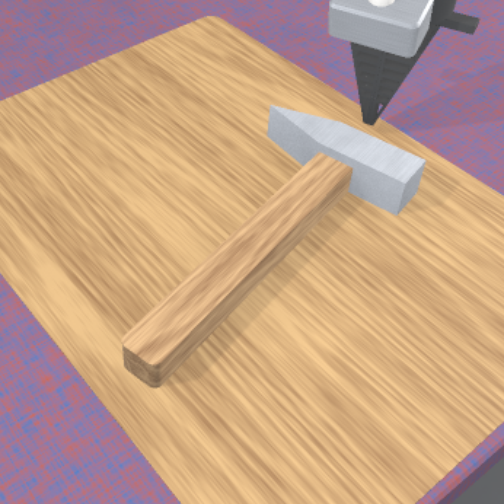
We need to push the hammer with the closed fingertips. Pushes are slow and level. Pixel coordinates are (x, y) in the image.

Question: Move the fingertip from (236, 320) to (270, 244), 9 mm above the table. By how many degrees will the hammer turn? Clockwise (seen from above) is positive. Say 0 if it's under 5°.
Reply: 11

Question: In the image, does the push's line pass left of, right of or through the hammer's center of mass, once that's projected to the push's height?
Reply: Left of it

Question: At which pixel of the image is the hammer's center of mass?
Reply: (340, 168)

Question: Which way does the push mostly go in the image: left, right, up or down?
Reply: up
